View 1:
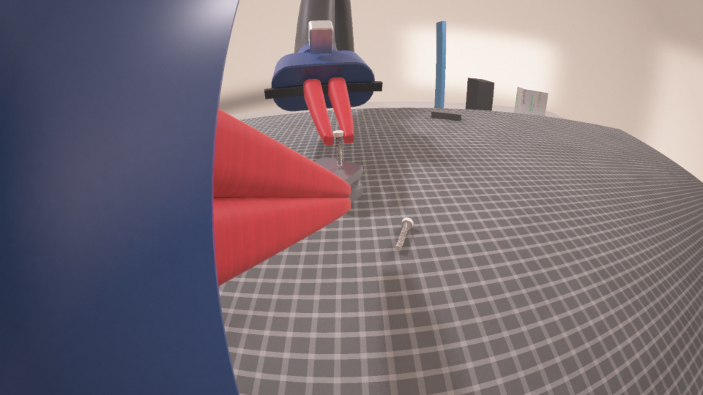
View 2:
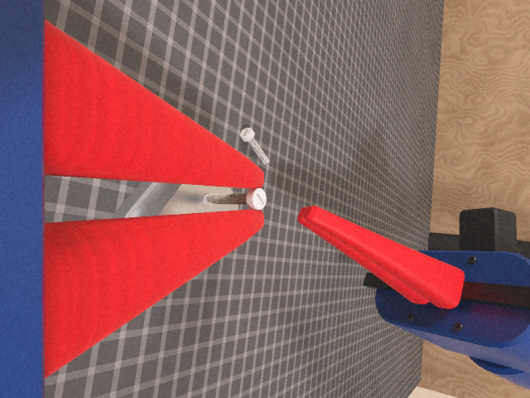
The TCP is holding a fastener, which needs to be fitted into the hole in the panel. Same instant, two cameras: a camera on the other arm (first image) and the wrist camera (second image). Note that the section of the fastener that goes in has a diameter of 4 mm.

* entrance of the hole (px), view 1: [340, 168]
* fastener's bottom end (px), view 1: [339, 165]
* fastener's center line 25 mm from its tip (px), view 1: [338, 133]
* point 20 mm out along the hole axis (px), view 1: [338, 143]
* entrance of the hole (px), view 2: [206, 198]
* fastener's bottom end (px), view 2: [206, 199]
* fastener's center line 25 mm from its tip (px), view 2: [257, 199]
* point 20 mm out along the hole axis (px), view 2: [248, 200]
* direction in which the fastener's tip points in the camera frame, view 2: [-0.80, 0.00, 0.60]
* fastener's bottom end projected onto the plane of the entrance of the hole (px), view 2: [202, 198]
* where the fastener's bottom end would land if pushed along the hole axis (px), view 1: [339, 167]

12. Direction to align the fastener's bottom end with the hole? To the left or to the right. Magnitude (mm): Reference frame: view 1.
right, 0.4 mm

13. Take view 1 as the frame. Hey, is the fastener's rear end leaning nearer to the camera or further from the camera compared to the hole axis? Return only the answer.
further

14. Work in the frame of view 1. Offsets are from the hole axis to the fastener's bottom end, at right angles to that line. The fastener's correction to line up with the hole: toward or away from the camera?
Toward

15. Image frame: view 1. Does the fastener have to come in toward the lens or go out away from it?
in

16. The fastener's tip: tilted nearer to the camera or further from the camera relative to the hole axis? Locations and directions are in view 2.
further

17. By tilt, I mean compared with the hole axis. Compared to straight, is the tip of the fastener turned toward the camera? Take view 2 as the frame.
No
